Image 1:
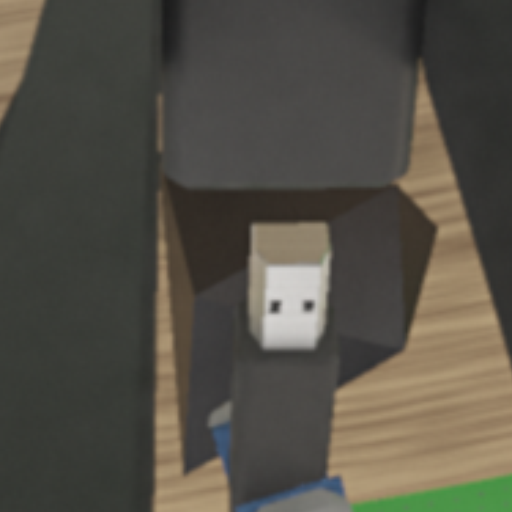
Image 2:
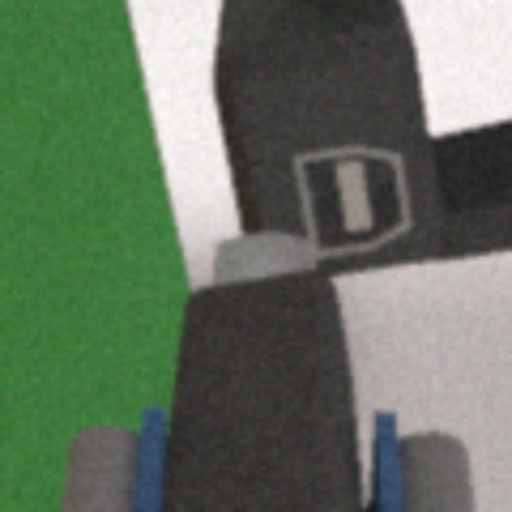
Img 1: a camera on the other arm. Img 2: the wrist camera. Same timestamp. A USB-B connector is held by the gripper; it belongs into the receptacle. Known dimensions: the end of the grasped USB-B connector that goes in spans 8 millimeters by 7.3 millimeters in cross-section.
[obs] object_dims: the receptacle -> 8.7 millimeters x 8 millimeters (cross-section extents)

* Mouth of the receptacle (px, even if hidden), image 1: (316, 154)
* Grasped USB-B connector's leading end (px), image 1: (291, 243)
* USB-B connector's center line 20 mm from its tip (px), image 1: (283, 379)
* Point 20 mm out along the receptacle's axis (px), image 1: (305, 313)
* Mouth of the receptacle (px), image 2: (354, 199)
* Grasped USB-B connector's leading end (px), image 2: (270, 277)
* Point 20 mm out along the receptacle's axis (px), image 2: (366, 292)
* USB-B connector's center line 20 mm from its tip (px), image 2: (269, 396)
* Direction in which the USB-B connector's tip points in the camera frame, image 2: [0.01, -0.42, 0.91]
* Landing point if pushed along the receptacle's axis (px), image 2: (270, 202)
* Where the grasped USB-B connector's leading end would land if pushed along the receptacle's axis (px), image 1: (299, 111)
